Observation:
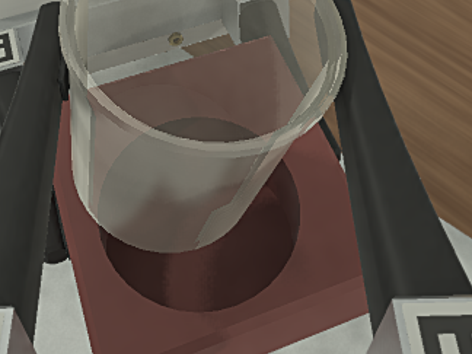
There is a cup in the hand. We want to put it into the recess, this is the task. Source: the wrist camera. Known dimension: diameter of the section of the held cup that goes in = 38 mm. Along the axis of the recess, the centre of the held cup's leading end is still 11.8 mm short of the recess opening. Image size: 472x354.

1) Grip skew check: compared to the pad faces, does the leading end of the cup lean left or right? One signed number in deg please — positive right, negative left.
-11

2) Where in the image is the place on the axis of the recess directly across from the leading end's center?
(198, 178)

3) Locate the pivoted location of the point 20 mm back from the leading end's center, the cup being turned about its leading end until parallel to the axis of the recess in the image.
(160, 106)

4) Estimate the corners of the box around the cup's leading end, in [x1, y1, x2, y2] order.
[72, 83, 254, 252]

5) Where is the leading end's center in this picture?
(165, 160)

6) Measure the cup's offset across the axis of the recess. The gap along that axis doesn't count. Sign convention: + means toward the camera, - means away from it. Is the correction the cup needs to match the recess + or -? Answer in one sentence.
The correction is +.

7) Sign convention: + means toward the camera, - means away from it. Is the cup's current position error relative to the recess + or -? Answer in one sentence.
The error is -.

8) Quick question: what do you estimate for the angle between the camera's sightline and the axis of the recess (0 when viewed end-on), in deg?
26

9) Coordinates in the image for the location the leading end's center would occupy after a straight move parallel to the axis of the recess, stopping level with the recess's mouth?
(167, 187)

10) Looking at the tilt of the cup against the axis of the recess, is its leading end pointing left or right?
left

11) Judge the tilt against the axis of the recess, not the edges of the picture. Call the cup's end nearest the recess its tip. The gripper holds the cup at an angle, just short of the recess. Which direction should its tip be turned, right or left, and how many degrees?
Right, 11 degrees

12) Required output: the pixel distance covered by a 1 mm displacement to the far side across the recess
4.5

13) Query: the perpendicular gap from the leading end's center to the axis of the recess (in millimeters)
8.0
